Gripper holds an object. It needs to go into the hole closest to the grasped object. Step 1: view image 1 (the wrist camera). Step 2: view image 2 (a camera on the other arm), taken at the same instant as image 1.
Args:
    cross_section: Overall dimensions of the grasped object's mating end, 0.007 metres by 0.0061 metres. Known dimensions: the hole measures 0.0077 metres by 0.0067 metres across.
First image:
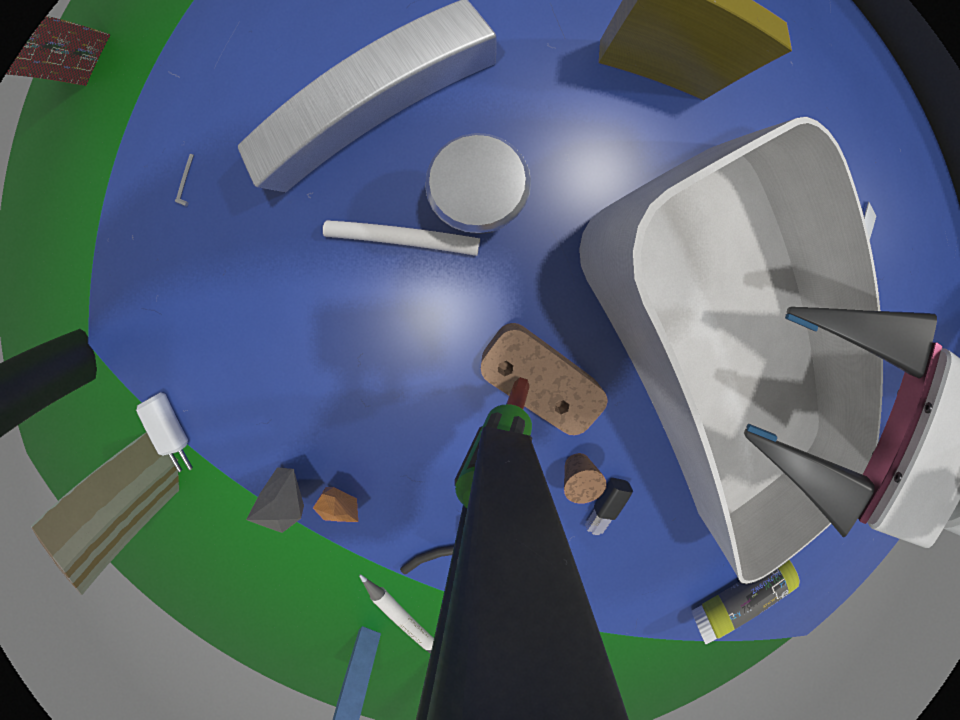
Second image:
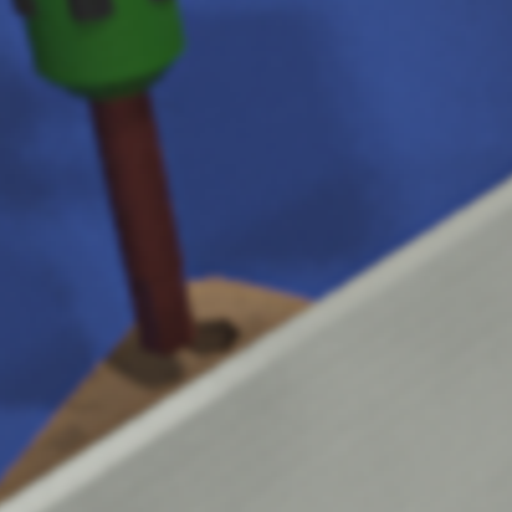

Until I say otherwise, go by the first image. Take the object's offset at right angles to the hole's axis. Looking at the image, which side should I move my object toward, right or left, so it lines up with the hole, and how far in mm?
Left, 6 mm
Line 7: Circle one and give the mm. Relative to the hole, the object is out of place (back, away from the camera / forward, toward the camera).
Back, away from the camera, 6 mm
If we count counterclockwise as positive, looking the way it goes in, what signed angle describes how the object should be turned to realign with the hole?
-22°
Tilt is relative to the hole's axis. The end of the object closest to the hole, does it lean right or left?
It leans right.
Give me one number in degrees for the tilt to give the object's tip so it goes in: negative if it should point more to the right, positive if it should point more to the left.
+12°
